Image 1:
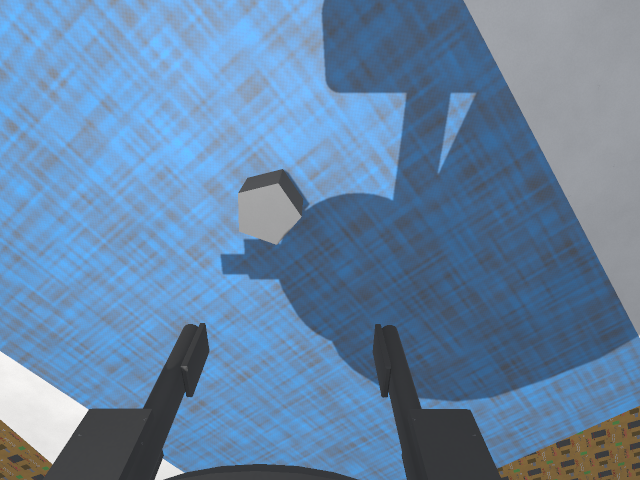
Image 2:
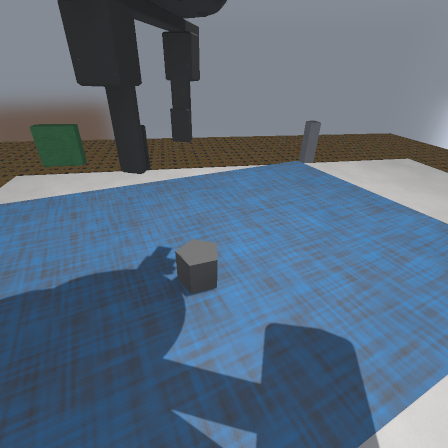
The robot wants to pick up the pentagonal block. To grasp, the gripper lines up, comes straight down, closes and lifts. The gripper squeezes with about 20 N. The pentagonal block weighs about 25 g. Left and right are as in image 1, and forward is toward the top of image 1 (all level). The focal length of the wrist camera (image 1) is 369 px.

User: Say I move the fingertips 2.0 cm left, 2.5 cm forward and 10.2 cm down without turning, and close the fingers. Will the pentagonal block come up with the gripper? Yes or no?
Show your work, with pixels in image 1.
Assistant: Open fingertips: [214, 188] and [318, 189]
Their height above the table: 1.6 cm
Way in: clear.
The fingers overlap it by 1.5 cm from their tips.
Width at the pads: 3.1 cm
Once gripped, the pads press on it about 20° from head-on.
Weight: about 25 g
Center of mass: [269, 205], 1.1 cm horizontally from the middle of where it's gripped
The pads can hold that.
Answer: Yes

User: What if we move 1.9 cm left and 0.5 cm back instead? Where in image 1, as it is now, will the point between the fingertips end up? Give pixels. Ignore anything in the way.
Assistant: [239, 348]

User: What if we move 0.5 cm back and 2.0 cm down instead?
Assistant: [294, 315]

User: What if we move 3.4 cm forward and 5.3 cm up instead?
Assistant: [269, 377]

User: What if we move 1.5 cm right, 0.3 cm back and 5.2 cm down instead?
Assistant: [326, 272]
